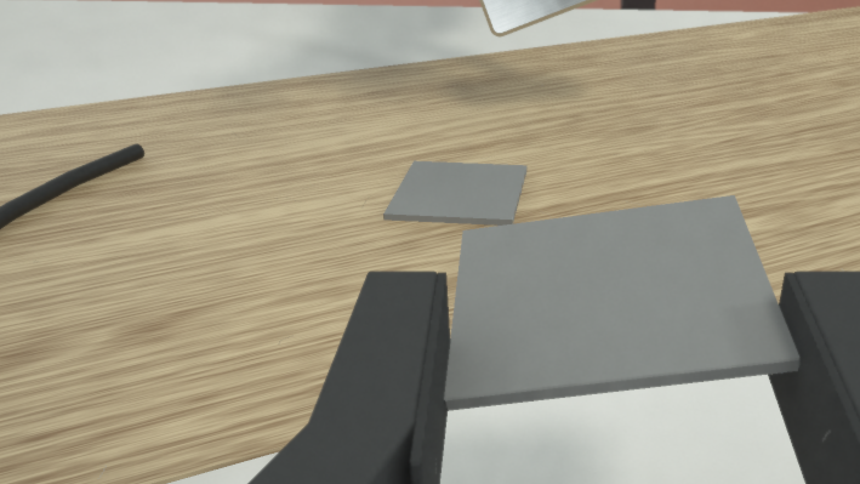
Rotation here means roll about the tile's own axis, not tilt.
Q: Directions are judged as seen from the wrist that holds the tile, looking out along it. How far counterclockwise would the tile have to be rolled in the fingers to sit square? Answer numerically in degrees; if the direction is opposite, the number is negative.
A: -9
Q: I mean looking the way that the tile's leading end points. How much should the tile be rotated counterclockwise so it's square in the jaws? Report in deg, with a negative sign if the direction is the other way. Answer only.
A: -9
